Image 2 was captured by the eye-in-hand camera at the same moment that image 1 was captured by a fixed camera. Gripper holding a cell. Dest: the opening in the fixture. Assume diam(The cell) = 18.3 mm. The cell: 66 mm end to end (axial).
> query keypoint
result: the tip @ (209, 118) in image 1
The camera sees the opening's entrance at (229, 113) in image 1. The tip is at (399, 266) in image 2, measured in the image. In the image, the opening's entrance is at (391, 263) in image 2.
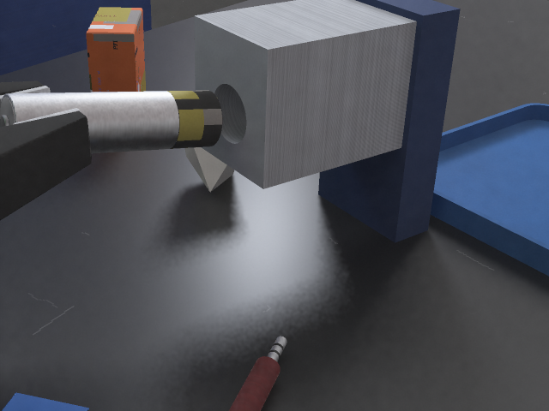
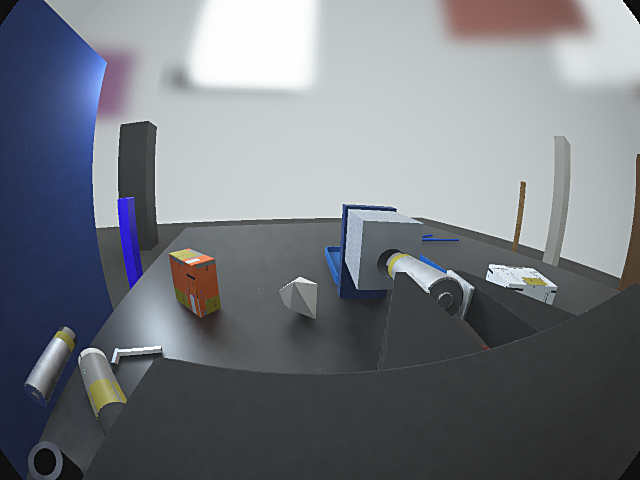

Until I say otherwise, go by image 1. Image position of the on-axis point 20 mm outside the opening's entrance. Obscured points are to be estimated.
(177, 126)

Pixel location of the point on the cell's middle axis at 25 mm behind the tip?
(138, 121)

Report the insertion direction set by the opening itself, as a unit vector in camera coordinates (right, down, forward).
[0.81, -0.26, 0.53]

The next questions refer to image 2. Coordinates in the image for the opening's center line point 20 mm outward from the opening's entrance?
(401, 274)

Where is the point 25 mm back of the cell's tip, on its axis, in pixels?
(411, 275)

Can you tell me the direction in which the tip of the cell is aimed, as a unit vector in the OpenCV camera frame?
[0.04, -0.08, 1.00]

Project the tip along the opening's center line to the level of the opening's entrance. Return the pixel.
(394, 261)

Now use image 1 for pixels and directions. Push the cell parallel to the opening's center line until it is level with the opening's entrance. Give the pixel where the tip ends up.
(233, 113)

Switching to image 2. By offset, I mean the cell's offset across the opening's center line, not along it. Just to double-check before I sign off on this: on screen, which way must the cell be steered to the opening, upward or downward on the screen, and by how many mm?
Downward, 1.0 mm

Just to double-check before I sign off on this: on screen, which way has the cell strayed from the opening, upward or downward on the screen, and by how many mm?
Upward, 1.0 mm

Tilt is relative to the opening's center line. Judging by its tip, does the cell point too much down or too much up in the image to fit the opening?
down

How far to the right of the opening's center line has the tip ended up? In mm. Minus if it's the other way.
2.3

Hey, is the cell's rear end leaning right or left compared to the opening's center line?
left

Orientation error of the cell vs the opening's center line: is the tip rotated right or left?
right
